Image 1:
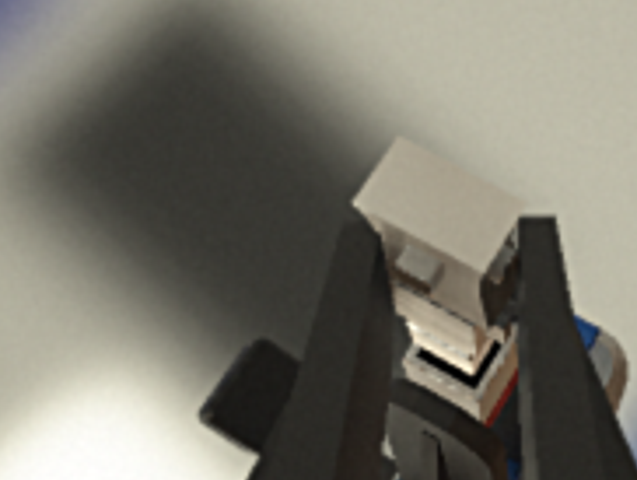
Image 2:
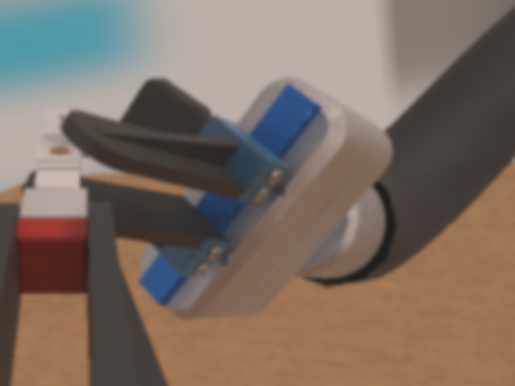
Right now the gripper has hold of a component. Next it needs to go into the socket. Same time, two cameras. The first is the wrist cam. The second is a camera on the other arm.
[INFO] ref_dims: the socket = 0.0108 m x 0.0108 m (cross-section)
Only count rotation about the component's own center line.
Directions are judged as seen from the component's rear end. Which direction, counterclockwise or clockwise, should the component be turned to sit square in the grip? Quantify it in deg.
31° counterclockwise
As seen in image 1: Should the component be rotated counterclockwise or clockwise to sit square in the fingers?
Counterclockwise
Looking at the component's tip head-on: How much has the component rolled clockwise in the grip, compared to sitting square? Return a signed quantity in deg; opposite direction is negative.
-31
